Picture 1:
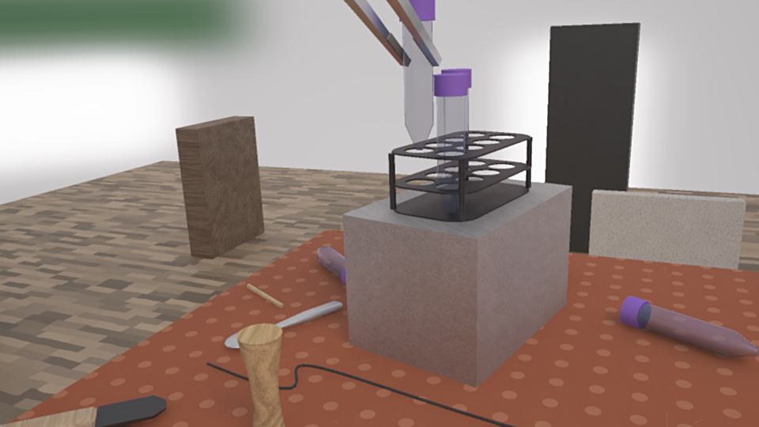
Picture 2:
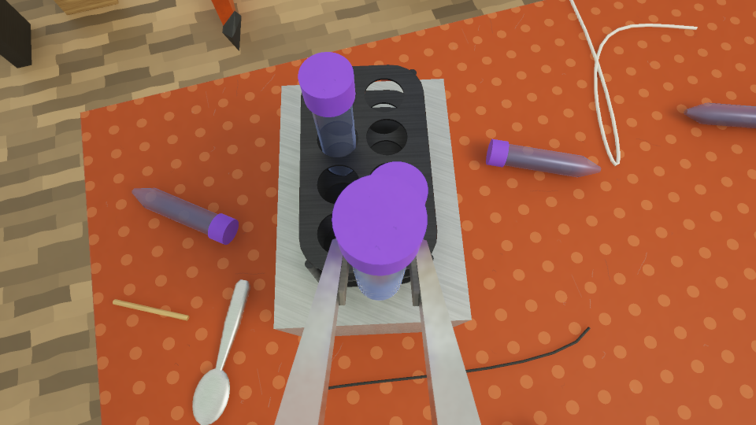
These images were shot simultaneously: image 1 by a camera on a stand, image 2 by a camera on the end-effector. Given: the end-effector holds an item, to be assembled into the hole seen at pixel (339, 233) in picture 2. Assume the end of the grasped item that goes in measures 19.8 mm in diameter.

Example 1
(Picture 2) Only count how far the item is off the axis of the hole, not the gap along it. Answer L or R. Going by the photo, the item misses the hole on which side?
R
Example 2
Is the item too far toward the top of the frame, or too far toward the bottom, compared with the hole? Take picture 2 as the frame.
Too far toward the bottom
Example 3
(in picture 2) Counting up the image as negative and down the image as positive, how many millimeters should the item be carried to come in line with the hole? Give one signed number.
-27.2 mm
